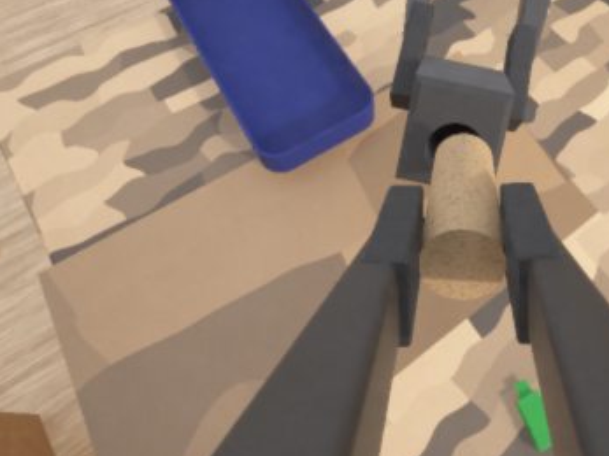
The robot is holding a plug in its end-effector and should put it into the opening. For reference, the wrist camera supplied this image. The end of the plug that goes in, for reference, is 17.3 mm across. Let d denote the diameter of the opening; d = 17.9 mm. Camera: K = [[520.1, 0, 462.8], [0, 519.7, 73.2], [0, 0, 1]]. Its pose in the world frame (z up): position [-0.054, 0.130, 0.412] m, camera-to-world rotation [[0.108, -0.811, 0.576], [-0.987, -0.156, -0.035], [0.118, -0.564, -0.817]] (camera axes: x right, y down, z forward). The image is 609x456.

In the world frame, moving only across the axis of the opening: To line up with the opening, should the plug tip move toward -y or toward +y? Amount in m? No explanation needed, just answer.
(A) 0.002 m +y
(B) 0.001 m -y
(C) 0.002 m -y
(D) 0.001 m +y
A
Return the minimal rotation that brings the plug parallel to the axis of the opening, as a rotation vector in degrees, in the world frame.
[-1, 11, -1]
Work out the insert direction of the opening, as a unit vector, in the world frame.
[0.71, 0.00, -0.71]
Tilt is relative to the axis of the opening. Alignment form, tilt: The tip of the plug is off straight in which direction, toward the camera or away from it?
The tip is off straight by 11° toward the camera.
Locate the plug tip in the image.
[463, 159]
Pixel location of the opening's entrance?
[455, 151]
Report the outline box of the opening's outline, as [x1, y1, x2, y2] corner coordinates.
[425, 122, 484, 179]
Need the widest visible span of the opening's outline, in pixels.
60
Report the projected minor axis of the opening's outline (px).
57
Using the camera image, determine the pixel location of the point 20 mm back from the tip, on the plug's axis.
[463, 202]
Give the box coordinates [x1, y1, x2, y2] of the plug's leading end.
[435, 134, 492, 183]
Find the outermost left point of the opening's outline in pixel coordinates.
[425, 151]
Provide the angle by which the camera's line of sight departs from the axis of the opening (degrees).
19
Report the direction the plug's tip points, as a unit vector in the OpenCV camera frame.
[0.01, -0.37, 0.93]
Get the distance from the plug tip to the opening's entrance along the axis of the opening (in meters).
0.009
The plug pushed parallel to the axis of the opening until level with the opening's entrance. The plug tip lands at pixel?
[463, 148]
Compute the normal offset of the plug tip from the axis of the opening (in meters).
0.003
